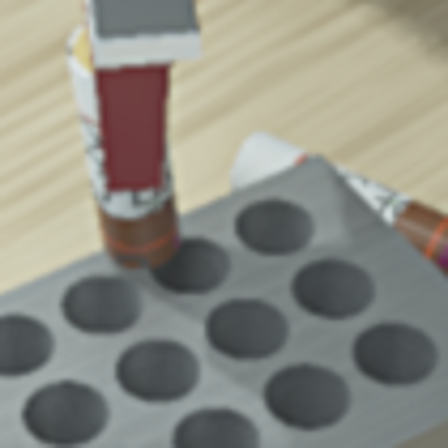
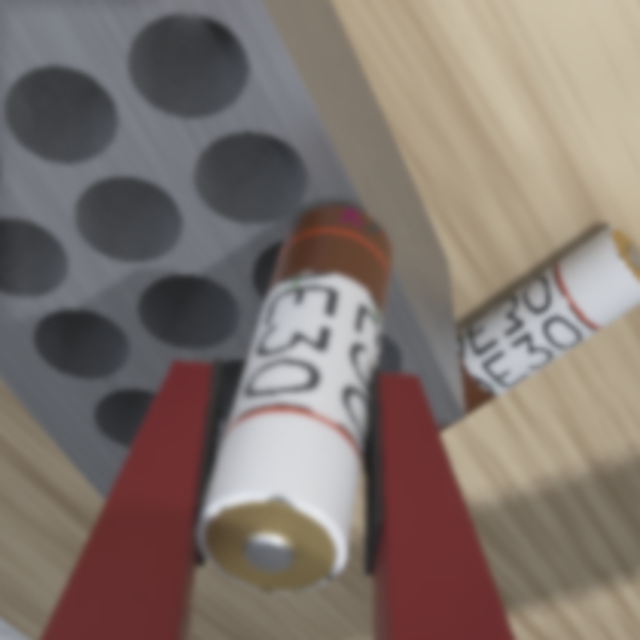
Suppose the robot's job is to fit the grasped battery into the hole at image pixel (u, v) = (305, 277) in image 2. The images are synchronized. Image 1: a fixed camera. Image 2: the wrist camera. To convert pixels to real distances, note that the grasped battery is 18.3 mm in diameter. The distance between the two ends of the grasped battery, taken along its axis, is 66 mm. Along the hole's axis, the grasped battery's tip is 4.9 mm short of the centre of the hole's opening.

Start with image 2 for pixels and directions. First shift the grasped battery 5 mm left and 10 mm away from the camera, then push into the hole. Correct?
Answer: Not yet. Swing the grasped battery's tail end 7.2 deg right and 6.1 deg away from the camera, pivoting on its tip. Then make that move, and push it straight in.
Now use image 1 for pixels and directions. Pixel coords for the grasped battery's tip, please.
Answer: (141, 237)
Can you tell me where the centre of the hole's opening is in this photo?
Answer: (190, 265)
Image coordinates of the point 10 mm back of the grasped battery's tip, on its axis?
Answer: (137, 210)
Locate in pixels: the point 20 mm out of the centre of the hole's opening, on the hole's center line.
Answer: (190, 200)
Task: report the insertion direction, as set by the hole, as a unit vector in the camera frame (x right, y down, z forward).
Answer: [0.03, 0.79, 0.61]
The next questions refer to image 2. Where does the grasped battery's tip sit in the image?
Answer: (338, 251)
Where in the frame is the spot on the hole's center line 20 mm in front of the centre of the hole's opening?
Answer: (302, 359)
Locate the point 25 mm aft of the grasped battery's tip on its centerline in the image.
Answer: (317, 344)
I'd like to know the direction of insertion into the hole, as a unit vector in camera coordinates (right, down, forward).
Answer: [0.05, -0.64, 0.77]
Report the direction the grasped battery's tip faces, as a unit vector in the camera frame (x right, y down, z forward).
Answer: [0.17, -0.54, 0.82]
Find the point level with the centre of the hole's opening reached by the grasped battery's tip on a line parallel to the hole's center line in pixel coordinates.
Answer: (338, 233)
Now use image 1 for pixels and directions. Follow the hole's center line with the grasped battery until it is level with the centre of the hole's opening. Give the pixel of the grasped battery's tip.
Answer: (141, 253)
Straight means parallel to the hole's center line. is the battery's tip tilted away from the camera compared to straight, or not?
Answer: yes
